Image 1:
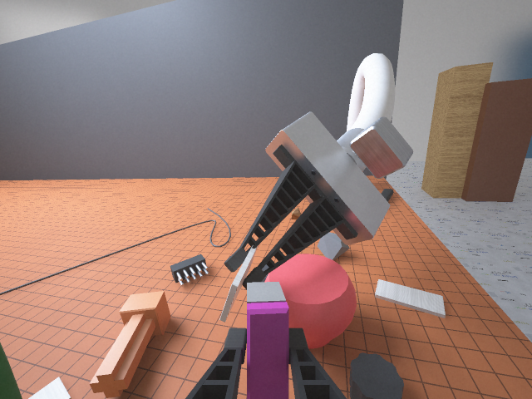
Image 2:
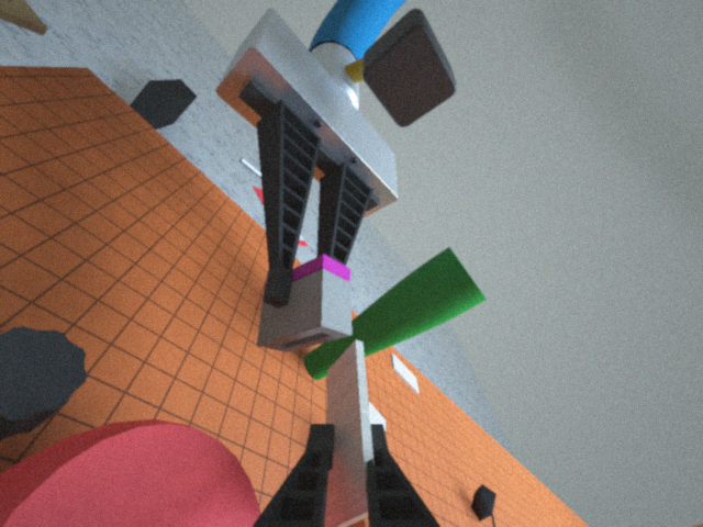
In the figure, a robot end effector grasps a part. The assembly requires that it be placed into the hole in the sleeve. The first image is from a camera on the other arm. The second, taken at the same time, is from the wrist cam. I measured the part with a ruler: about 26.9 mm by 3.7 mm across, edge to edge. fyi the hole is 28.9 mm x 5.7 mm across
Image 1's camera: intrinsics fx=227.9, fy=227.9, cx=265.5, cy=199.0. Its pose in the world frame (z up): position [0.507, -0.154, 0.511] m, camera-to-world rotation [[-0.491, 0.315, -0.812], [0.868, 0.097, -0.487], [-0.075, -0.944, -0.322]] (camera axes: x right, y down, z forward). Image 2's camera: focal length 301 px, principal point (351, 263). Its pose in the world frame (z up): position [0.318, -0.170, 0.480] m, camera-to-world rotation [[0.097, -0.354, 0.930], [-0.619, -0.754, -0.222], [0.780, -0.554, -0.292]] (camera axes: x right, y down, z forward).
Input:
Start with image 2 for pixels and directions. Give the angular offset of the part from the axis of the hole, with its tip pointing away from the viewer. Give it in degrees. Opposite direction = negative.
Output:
21
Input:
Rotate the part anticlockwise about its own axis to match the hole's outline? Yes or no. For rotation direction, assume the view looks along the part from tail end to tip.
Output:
no
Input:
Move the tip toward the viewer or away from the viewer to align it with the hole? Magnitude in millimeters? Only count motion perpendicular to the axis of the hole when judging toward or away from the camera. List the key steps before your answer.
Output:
Image 2: tip at (344, 356), hole at (302, 341)
Image 1: tip at (228, 303), hole at (263, 318)
Let g be the gap along the axis, d the offset away from image 2's camera, and s the offset to the right in image 2
s ≈ 18.7 mm
In image 2 it looks 6.5 mm out along the axis: 0.96 g + 0.27 d - 0.02 s = 6.5
In image 1 it looks -18.7 mm across the axis (right is positive): -0.79 d - 0.61 s = -18.7
Solving: g = 4.6 mm, d = 9.2 mm
Answer: 9.2 mm toward
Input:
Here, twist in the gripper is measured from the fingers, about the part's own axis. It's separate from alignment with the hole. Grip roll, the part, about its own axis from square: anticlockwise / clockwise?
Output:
clockwise
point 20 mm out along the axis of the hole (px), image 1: (261, 302)
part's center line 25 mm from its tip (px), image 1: (240, 278)
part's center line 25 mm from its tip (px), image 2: (345, 412)
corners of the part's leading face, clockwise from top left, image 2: (355, 339), (362, 341), (334, 372), (327, 370)
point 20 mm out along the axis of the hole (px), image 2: (299, 390)
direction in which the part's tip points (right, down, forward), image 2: [-0.05, -0.63, 0.77]
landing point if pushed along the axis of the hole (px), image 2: (344, 346)
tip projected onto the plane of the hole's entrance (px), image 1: (227, 307)
